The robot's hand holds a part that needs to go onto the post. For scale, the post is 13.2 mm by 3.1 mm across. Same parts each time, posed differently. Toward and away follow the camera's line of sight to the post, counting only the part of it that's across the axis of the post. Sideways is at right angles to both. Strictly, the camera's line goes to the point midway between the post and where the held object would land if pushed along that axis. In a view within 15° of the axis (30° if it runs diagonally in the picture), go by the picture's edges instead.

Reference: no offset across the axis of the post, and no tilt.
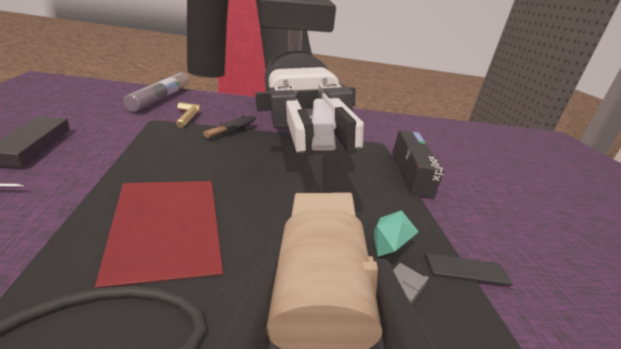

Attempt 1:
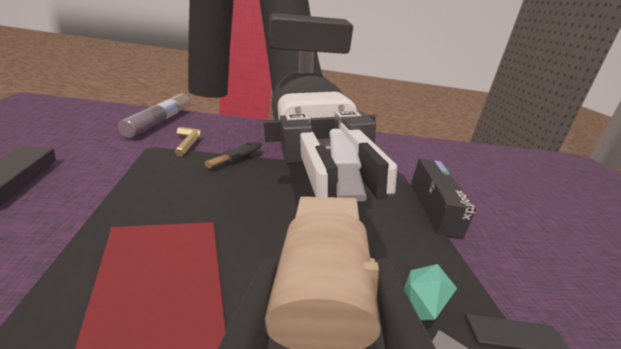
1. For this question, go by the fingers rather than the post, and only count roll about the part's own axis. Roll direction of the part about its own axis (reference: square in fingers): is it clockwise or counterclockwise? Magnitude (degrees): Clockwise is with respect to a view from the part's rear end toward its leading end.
1° clockwise
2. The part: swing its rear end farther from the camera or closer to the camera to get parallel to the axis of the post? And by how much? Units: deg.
1° farther
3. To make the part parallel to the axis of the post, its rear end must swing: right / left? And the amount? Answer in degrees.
2° right
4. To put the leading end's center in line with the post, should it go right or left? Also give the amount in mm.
10 mm right
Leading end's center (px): (328, 210)

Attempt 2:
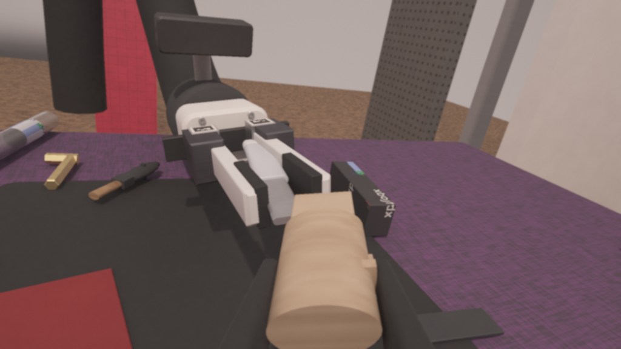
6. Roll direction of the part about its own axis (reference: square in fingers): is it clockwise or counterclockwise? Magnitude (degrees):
4° counterclockwise
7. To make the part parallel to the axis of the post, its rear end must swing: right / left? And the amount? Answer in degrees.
17° right
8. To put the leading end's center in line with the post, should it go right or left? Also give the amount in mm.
14 mm left
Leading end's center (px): (323, 206)

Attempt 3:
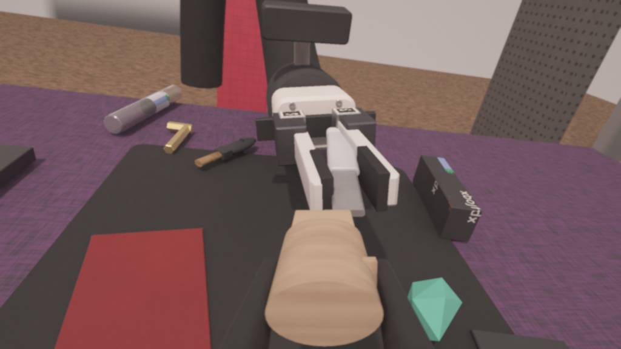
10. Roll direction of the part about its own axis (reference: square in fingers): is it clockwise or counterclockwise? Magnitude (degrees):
0°
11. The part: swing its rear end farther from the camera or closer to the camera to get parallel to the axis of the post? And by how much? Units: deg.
12° farther
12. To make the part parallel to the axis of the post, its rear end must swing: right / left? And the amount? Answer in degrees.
1° left
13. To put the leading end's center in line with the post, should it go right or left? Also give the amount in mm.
10 mm right
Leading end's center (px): (323, 223)

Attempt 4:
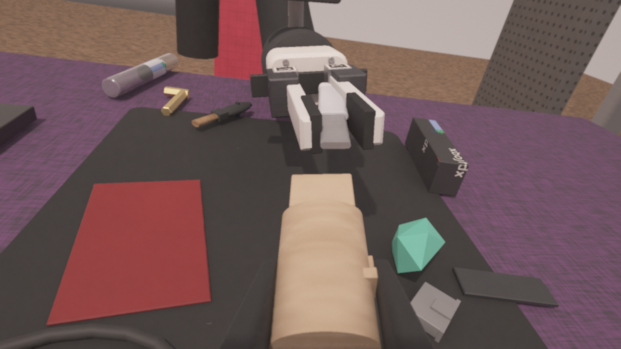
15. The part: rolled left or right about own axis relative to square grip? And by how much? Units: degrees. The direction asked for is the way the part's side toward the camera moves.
0°
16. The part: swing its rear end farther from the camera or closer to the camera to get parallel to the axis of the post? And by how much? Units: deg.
12° closer
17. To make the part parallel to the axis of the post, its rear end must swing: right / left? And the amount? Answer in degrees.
0°
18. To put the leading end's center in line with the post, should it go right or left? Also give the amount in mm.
6 mm right
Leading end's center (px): (321, 185)

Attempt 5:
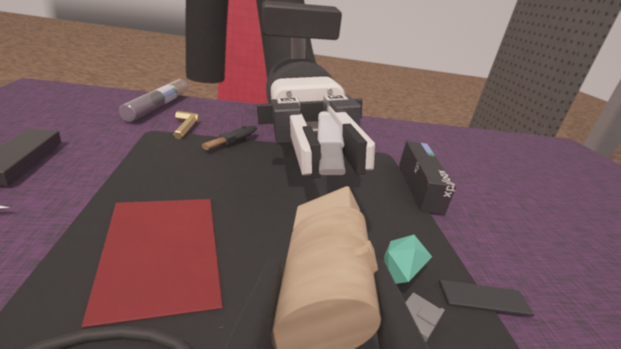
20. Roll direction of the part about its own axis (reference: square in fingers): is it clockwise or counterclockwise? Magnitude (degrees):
25° counterclockwise
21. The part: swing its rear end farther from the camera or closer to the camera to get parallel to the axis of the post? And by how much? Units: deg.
2° farther
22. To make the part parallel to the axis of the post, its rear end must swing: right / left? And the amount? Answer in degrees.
2° right
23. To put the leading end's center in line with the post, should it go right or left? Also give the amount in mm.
2 mm right
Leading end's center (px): (328, 208)

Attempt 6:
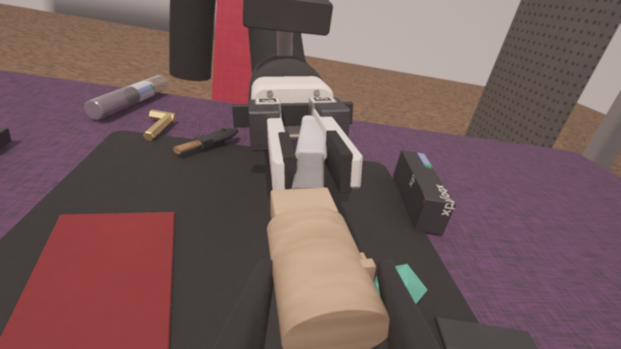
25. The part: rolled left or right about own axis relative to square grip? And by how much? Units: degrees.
4° right
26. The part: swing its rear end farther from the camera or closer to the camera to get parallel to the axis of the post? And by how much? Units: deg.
3° closer
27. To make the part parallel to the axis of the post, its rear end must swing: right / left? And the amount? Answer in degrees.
13° left
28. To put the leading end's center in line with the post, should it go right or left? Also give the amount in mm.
3 mm right
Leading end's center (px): (299, 201)

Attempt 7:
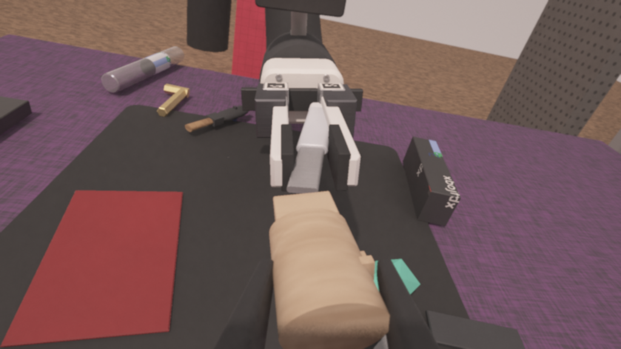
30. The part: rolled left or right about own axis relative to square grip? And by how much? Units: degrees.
0°
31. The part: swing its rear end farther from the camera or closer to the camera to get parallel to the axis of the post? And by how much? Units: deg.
8° farther
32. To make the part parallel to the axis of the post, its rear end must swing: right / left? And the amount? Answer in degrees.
13° left
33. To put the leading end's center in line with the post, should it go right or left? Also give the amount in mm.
1 mm left
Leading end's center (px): (302, 206)
